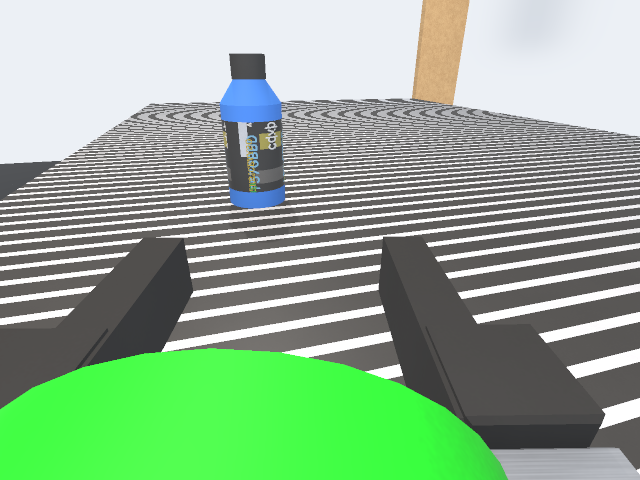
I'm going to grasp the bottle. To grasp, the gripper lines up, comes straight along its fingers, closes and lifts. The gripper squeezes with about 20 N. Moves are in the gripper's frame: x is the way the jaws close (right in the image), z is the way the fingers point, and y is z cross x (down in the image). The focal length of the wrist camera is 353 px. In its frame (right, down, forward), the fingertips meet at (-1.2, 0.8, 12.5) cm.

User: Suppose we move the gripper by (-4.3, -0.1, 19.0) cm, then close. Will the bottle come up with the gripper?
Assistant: No.
